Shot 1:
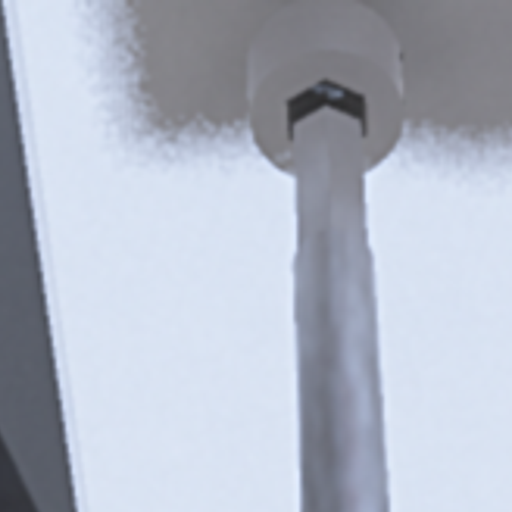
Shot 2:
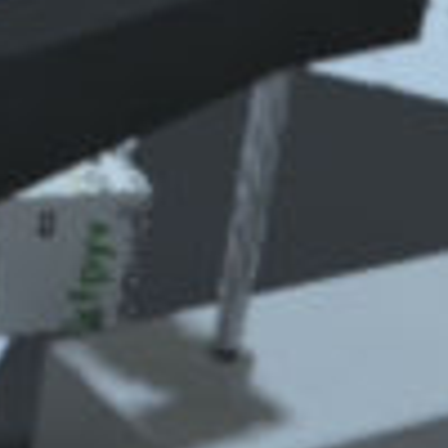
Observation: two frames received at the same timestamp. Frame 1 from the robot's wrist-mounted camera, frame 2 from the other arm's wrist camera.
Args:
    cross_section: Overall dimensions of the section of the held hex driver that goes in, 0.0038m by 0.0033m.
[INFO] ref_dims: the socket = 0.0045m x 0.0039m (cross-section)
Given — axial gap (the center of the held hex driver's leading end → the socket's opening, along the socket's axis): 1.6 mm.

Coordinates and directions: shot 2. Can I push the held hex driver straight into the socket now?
Yes. It's lined up and straight, so push it straight in.

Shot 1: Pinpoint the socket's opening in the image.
(326, 118)

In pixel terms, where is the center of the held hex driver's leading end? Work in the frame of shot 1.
(327, 137)

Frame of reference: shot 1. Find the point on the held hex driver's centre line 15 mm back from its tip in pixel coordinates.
(336, 331)

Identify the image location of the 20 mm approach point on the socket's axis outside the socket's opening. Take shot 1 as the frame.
(339, 379)

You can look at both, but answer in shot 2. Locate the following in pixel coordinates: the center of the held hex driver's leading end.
(226, 343)

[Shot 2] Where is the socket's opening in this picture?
(224, 354)

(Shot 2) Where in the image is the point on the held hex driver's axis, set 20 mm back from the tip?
(252, 201)

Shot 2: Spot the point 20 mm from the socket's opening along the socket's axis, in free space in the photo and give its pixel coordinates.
(250, 213)

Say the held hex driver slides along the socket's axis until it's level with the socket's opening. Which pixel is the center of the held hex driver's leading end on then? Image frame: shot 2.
(224, 354)

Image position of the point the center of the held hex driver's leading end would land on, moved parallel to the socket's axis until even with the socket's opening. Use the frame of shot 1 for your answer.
(326, 118)
